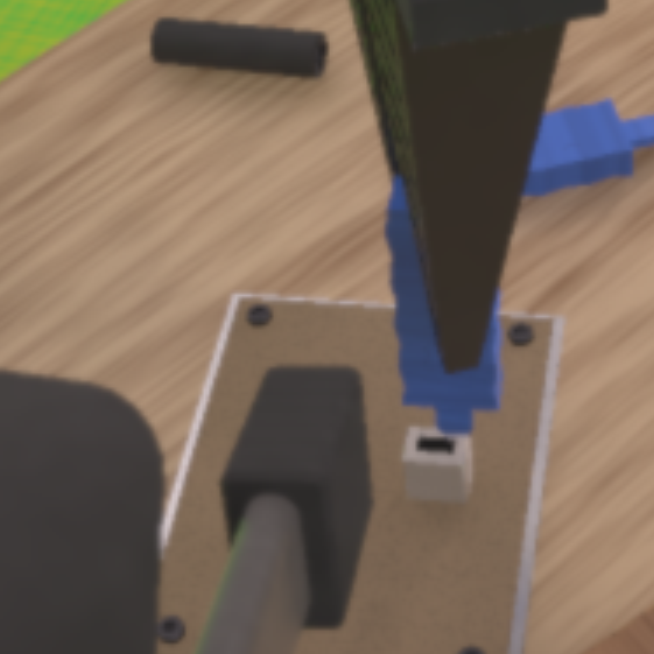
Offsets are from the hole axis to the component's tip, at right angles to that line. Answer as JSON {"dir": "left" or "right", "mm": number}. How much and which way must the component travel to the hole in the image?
{"dir": "left", "mm": 3.5}
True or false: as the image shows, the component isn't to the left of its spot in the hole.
True
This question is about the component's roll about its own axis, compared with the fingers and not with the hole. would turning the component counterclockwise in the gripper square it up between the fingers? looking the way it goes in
yes
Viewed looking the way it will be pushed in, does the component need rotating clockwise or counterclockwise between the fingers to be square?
counterclockwise
